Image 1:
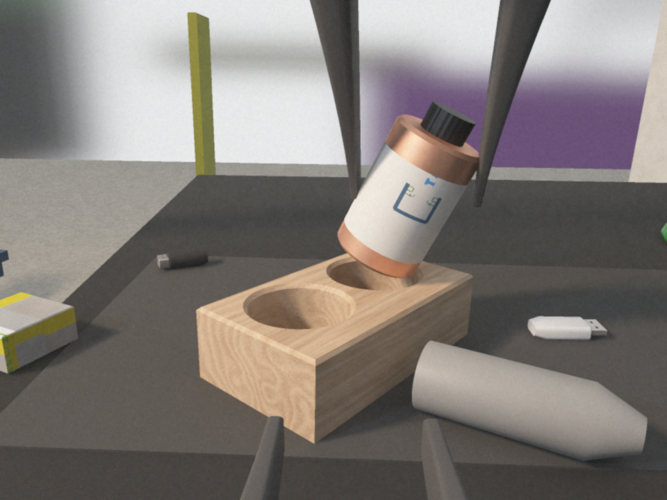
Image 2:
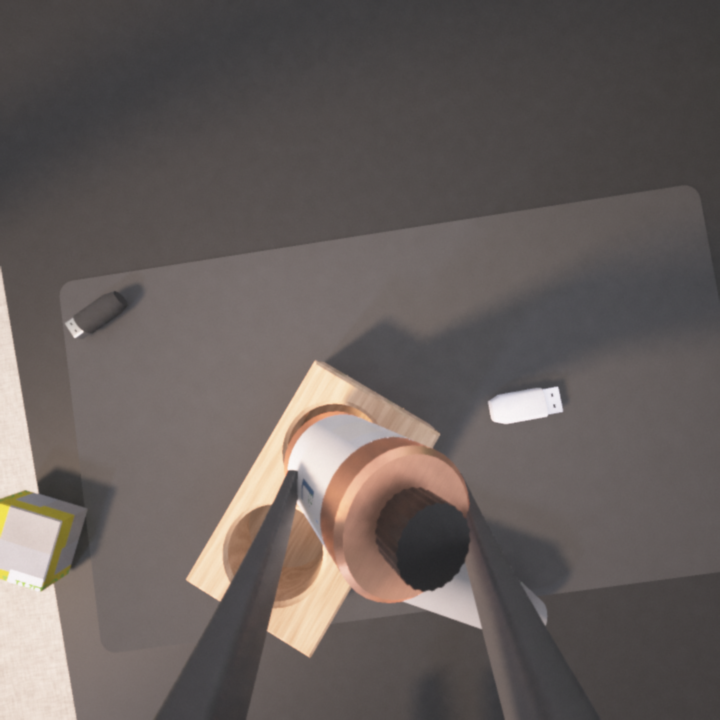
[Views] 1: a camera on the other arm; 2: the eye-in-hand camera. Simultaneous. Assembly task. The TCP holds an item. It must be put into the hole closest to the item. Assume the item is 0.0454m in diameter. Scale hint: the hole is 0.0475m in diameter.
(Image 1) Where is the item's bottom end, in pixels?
[375, 254]
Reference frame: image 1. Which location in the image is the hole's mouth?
[374, 271]
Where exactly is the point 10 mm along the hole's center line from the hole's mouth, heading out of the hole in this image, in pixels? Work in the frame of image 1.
[375, 253]
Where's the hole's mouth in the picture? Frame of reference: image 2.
[334, 452]
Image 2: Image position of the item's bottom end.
[332, 459]
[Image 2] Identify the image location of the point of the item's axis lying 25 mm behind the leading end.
[352, 477]
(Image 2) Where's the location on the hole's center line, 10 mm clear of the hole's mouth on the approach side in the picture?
[332, 457]
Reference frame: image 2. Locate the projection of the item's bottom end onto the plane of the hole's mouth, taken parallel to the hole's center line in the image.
[334, 454]
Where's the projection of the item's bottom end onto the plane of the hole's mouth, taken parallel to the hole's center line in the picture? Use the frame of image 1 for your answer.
[374, 272]
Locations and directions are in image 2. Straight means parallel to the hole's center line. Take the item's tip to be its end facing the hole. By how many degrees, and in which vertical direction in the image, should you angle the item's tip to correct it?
3° down
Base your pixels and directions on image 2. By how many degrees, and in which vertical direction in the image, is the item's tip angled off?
3° up
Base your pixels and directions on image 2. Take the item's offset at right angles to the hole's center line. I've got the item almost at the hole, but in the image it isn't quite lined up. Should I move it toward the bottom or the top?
top
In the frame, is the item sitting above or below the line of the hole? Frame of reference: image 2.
Below
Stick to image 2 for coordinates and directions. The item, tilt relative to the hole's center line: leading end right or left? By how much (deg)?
25° left
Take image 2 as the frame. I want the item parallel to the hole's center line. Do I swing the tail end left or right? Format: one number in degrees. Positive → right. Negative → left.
-25
